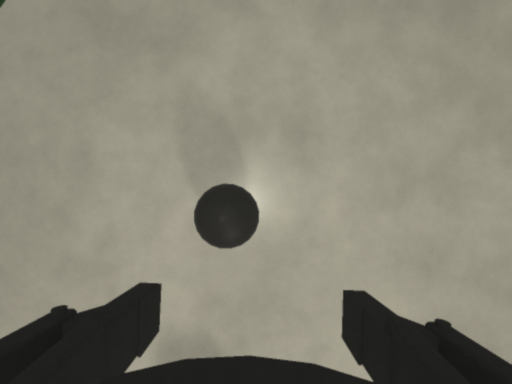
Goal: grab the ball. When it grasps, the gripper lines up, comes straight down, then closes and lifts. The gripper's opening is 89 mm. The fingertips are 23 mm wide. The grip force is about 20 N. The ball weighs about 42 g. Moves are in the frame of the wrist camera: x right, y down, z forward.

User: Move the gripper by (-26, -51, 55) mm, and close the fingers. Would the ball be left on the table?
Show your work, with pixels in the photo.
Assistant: Open fingertips: (155, 199) and (277, 203)
Their height above the table: 42 mm
Way in: clear.
The fingers overlap it by 9 mm from their tips.
They meet a corner or a slope.
That's too steep for friction to hold.
Answer: Yes.
